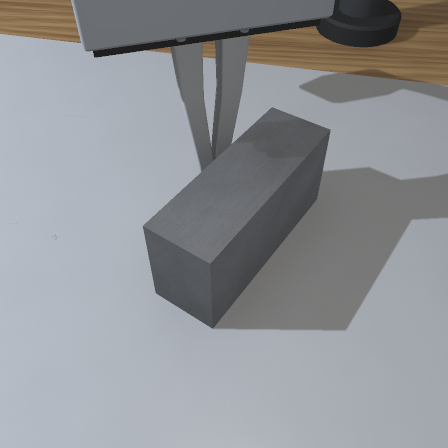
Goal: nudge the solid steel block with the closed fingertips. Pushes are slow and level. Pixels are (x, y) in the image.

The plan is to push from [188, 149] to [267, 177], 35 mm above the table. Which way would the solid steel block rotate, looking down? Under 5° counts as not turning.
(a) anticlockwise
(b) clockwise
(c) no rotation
b
